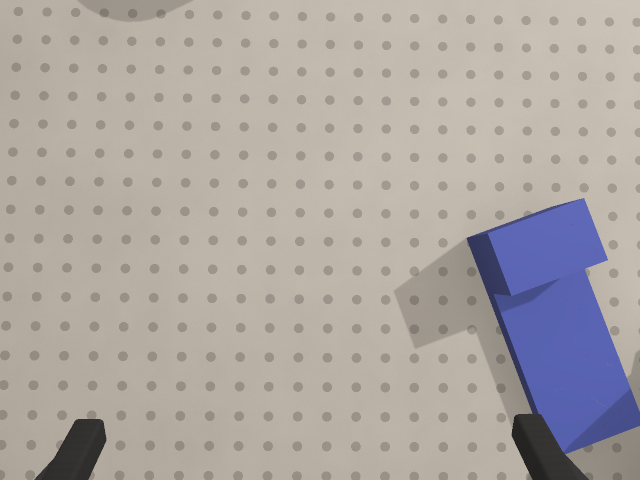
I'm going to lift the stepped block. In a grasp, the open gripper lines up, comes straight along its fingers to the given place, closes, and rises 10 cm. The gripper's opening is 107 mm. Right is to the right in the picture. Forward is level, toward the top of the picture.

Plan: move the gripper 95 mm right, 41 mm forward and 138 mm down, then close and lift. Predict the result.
It slips out as the fingers close.

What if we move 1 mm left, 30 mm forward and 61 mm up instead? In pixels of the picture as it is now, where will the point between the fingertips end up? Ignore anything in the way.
[305, 337]

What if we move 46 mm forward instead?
[310, 253]
